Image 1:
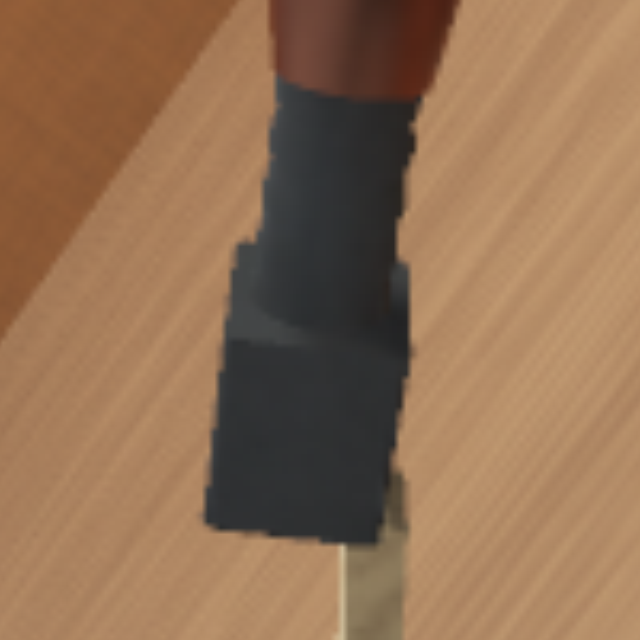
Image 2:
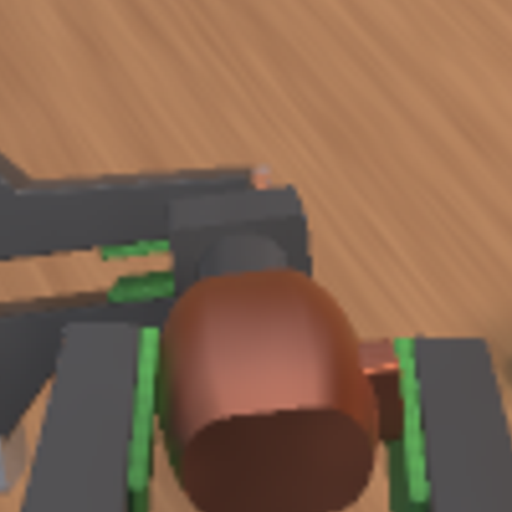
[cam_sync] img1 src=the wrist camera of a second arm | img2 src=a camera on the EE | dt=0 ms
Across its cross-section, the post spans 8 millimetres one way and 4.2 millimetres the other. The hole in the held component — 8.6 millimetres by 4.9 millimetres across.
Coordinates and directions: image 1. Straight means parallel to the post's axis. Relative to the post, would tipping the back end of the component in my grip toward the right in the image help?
No

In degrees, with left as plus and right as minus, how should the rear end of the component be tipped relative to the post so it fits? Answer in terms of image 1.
+6°

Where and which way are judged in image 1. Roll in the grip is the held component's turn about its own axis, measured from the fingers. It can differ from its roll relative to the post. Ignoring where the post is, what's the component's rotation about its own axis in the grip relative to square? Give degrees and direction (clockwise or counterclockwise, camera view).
9° counterclockwise

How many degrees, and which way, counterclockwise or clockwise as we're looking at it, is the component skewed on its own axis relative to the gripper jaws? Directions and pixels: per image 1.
9 degrees counterclockwise

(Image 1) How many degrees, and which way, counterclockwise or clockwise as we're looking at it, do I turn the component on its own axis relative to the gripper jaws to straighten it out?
9 degrees clockwise

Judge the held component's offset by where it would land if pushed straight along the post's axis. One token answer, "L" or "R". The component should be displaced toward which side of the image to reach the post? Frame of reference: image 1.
R

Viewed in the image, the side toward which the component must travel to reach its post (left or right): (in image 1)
Right
